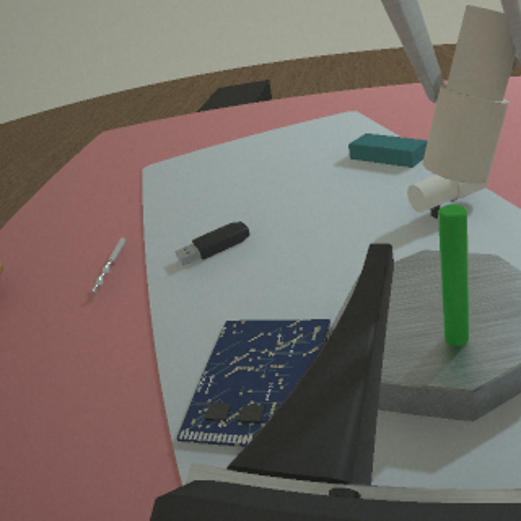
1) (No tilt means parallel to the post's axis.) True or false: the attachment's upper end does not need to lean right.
true
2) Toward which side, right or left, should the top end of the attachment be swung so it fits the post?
left
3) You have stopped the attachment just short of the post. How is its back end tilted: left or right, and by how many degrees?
Right, 15°
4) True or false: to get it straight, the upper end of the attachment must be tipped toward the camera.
True
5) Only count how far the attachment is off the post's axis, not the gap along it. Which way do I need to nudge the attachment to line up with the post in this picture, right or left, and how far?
Left, 1.2 mm
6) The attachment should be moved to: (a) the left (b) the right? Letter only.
a
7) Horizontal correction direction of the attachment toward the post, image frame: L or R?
L
